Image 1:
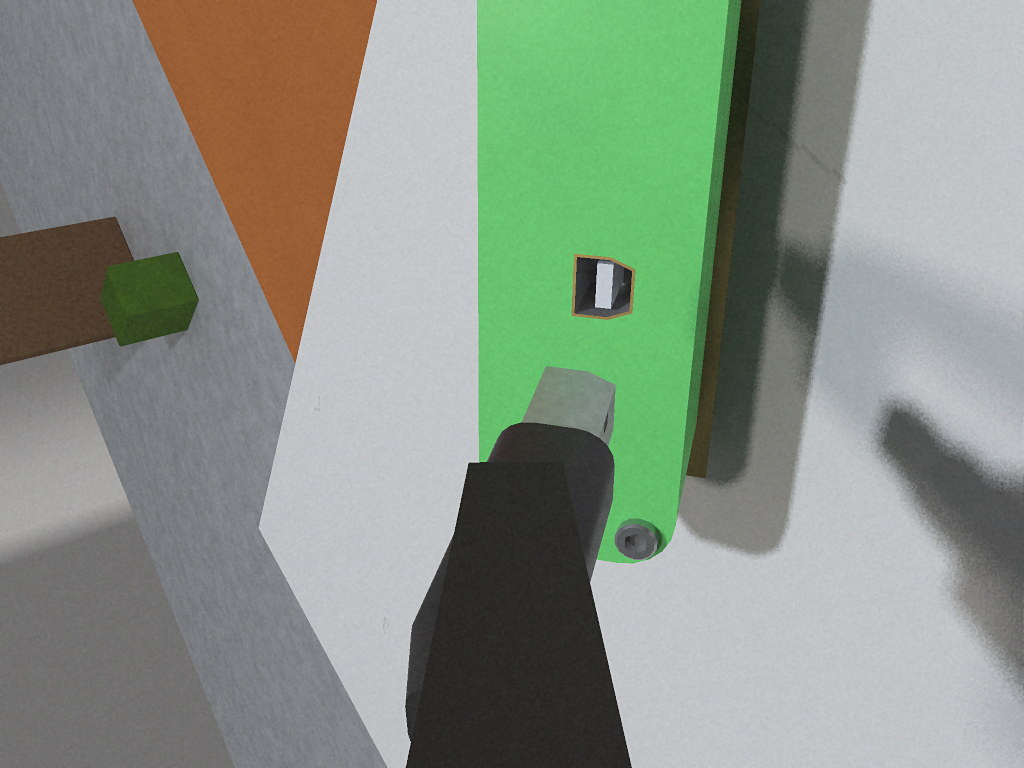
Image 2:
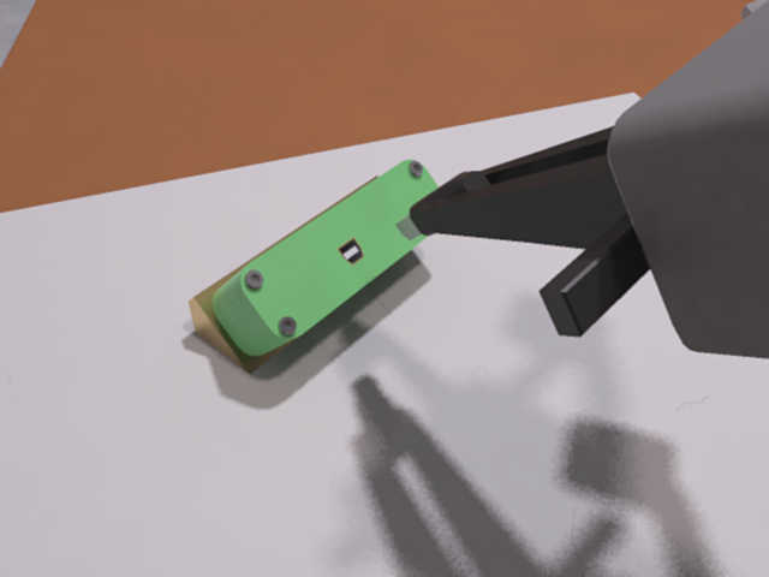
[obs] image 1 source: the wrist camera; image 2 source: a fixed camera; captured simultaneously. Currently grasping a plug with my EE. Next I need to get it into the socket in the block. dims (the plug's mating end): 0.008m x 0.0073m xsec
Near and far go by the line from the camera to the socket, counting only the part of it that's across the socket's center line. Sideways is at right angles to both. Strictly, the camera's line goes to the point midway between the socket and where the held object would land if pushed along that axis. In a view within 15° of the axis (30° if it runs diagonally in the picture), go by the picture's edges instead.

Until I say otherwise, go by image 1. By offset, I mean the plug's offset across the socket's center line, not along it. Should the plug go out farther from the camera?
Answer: Yes
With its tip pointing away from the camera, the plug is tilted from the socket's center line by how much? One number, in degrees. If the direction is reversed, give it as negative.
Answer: -6
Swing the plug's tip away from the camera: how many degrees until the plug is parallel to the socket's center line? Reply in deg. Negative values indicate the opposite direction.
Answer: 6
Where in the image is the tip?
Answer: (580, 401)
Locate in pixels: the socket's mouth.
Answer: (603, 288)
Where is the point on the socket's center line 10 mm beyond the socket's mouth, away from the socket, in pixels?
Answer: (589, 316)
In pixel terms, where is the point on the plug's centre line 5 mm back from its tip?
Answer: (570, 428)
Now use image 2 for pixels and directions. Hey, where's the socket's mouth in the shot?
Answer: (351, 252)
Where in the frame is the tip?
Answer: (409, 227)
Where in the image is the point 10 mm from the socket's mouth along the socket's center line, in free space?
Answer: (364, 243)
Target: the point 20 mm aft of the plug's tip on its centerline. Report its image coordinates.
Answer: (438, 209)
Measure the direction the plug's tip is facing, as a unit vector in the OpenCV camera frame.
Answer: [-0.42, 0.20, 0.89]
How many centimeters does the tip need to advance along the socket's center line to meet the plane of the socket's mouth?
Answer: 3.5 cm
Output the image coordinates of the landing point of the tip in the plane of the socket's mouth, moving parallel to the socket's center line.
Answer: (360, 258)
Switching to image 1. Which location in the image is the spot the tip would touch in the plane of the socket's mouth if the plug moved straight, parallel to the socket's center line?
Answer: (631, 282)
